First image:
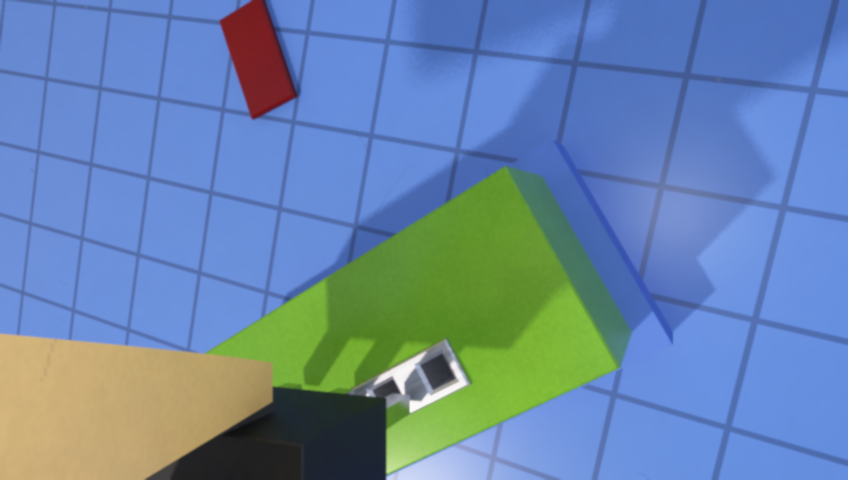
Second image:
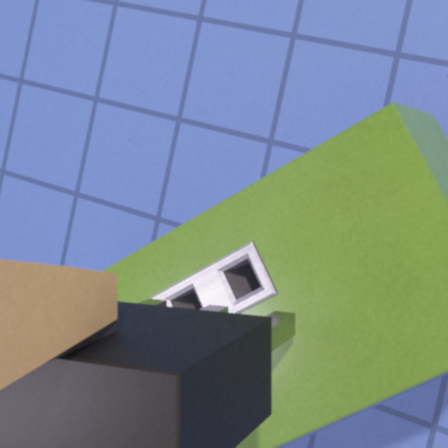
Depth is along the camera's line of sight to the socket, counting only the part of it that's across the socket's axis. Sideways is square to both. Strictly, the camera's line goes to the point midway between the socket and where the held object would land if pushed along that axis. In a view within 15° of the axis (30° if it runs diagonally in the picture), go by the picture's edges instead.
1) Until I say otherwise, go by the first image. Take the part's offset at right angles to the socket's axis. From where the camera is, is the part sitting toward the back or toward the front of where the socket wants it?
back
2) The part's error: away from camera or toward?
Away from the camera.
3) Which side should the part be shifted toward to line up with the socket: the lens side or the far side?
the lens side
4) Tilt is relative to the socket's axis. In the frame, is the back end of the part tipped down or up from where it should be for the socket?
up
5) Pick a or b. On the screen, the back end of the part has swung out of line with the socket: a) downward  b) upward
b
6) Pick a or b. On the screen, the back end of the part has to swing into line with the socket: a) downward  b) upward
a
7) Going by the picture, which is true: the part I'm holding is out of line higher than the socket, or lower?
higher
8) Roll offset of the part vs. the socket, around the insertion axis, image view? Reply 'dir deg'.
cw 29
